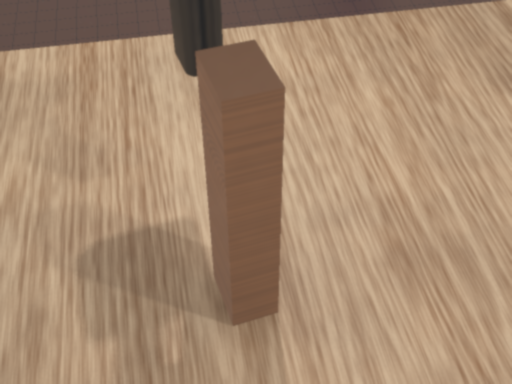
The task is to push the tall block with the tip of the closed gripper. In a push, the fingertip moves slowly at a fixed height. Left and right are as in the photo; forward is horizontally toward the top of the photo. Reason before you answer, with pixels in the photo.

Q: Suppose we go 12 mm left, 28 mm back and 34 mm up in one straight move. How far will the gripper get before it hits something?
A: Path of the gripper's tip: (199, 61) to (150, 22)
Height above the table: 85 mm to 120 mm
Nothing is in the way.
Answer: All the way
